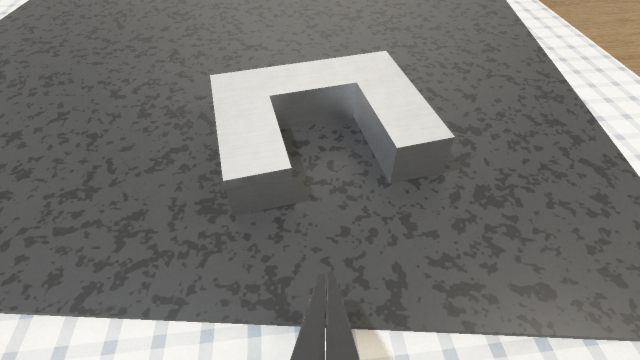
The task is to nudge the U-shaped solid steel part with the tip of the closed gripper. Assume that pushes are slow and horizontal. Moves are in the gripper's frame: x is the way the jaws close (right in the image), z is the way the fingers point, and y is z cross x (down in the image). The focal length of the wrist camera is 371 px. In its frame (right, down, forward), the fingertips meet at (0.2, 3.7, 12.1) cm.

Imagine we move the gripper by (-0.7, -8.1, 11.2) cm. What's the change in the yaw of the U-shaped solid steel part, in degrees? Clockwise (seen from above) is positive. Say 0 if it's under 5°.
0

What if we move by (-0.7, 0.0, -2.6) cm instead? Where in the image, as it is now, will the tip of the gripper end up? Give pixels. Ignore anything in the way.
(300, 342)
